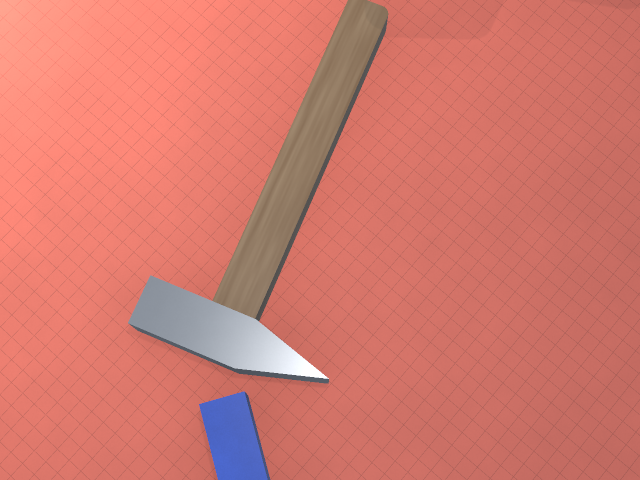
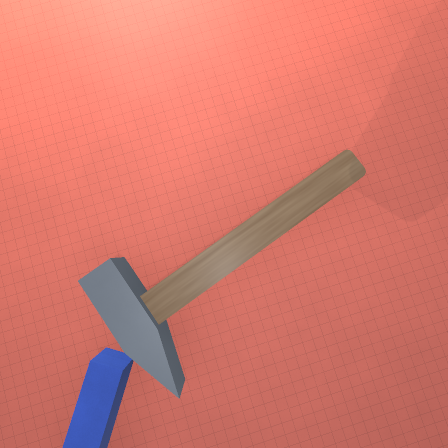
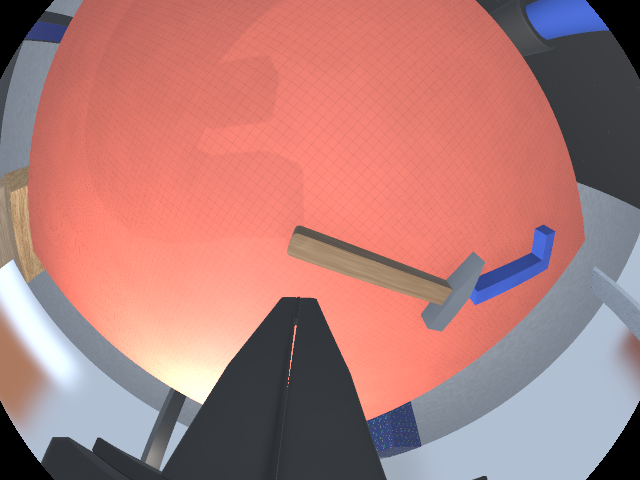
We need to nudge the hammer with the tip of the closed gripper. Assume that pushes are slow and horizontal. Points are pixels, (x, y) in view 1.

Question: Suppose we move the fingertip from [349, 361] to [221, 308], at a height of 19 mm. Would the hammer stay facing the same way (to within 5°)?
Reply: Yes
